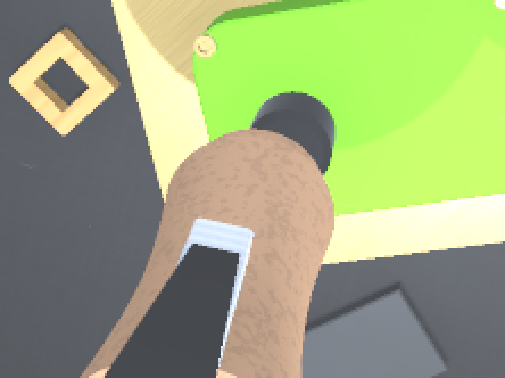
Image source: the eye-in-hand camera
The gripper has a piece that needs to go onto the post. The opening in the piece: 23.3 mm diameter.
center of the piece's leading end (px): [256, 192]

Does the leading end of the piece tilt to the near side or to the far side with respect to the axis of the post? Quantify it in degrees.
near side, 3°
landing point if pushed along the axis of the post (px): [268, 159]
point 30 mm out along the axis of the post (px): [269, 206]
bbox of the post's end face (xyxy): [250, 119, 323, 187]
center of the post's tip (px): [286, 154]
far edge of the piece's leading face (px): [236, 248]
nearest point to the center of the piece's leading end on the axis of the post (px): [276, 186]

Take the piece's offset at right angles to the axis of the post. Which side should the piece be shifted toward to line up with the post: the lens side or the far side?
the lens side

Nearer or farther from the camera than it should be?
farther
